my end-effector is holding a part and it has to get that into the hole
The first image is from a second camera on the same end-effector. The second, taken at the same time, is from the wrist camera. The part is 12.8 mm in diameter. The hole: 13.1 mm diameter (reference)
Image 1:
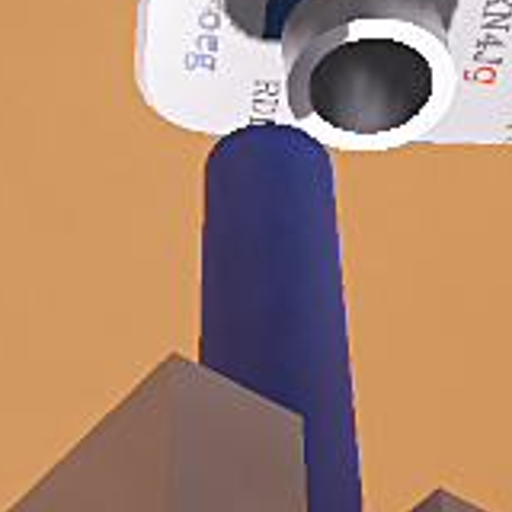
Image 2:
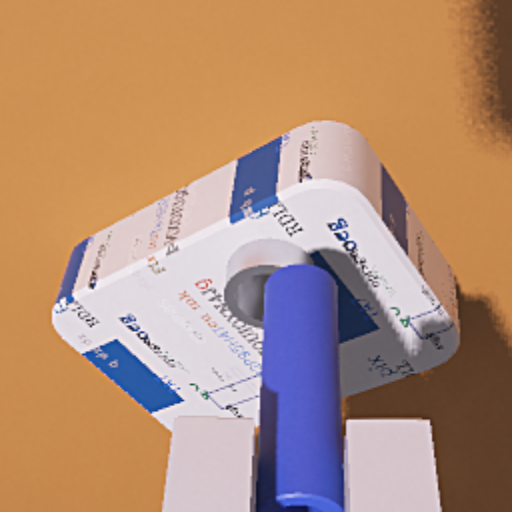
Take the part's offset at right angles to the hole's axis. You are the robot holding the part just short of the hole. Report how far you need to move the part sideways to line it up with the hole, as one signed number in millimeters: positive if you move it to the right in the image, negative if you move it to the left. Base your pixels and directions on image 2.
-5.7 mm
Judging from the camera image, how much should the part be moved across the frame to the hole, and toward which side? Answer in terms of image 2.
5.7 mm toward the left
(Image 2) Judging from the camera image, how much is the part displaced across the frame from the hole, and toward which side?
5.7 mm toward the right
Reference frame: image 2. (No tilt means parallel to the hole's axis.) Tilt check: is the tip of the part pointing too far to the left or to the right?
left
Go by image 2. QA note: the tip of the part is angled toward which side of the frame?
Left
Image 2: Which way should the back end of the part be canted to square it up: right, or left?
It should be canted left.
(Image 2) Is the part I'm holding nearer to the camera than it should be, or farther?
It's nearer than it should be.
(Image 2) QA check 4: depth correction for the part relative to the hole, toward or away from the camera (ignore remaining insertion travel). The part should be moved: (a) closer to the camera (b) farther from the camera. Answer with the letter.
b
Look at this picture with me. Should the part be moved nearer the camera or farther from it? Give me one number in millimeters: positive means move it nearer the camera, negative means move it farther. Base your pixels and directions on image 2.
-10.2 mm
